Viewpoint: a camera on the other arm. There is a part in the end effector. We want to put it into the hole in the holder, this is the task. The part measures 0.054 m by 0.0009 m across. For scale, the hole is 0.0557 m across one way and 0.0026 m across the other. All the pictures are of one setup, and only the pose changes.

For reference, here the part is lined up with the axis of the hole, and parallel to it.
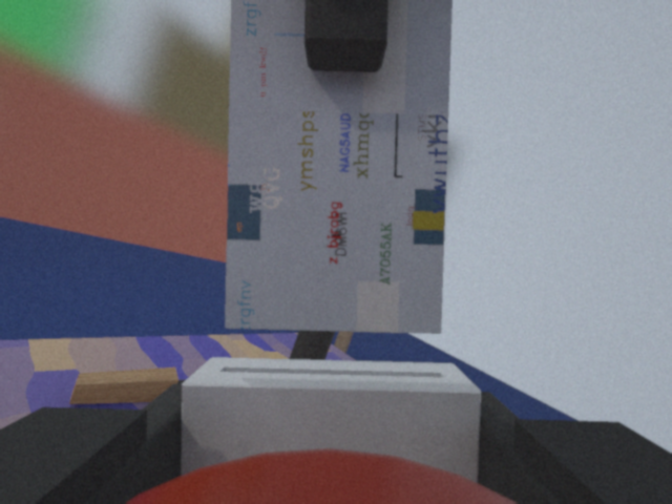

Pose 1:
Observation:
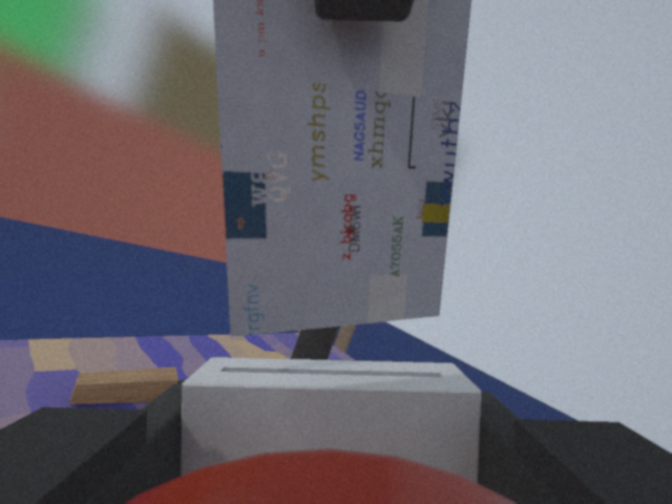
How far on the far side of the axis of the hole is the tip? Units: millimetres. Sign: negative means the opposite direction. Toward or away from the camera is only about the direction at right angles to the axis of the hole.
0.2

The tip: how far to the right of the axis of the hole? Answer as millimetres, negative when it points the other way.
3.0

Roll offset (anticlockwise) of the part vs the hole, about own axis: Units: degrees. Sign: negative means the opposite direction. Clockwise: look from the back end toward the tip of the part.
15

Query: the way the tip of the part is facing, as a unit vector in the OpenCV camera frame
[-0.02, 0.98, 0.19]

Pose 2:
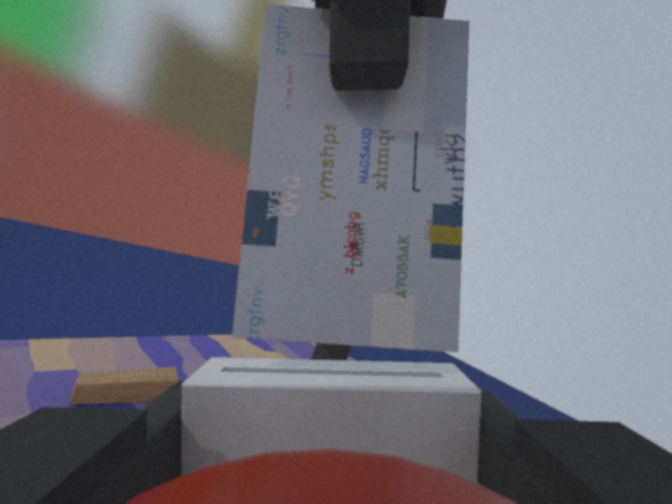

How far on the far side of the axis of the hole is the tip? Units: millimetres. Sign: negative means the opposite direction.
-3.1

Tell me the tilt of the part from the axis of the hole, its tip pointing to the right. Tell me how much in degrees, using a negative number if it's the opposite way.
-2

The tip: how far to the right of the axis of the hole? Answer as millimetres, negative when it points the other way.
3.2

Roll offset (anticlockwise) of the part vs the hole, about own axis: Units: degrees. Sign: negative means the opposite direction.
1

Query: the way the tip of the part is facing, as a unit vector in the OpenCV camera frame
[-0.07, 0.99, -0.08]

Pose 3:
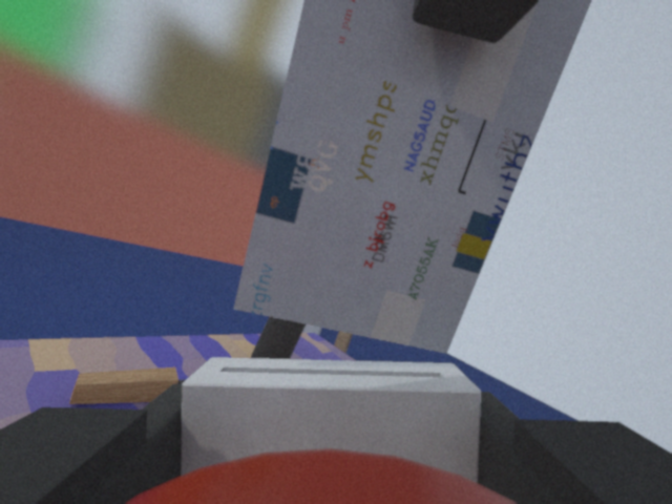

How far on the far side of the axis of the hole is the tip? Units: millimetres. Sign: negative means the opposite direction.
-2.3

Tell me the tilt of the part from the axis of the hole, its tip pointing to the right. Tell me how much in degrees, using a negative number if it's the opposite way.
-15

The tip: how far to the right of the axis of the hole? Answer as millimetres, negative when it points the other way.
3.5

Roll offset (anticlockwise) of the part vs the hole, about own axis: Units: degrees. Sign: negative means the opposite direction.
8

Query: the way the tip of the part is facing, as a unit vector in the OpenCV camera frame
[-0.28, 0.94, 0.19]
